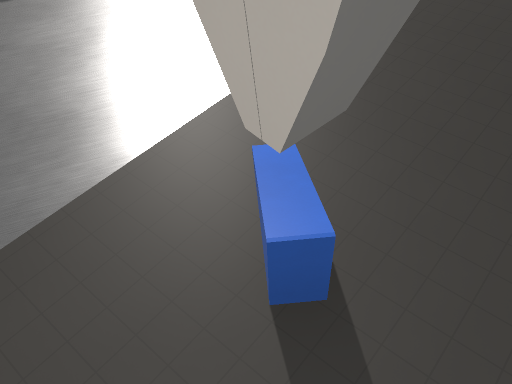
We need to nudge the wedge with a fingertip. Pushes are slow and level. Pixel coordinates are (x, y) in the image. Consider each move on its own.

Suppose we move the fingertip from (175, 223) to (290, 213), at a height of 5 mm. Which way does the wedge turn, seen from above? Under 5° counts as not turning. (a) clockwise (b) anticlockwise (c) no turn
a

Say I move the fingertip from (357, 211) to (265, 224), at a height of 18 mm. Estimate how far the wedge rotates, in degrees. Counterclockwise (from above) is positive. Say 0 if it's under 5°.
-27

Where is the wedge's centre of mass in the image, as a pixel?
(287, 216)
